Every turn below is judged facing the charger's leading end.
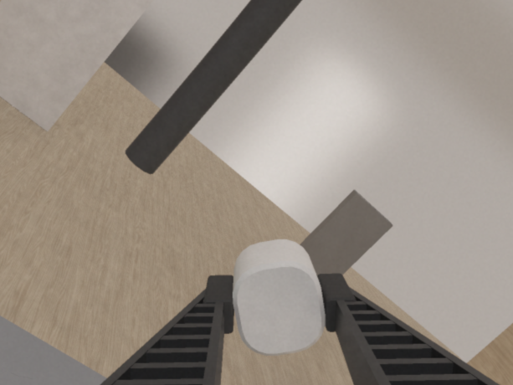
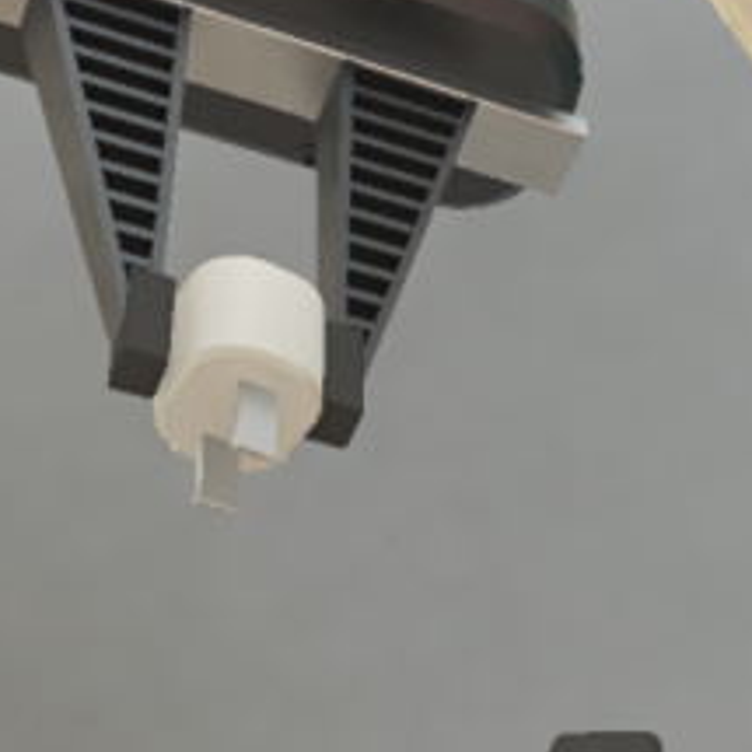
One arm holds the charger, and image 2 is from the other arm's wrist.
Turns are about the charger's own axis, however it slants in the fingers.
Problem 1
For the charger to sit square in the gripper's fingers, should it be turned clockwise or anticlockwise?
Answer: Anticlockwise
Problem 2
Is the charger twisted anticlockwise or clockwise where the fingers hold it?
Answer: Clockwise
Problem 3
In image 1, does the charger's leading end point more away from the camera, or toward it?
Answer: Away
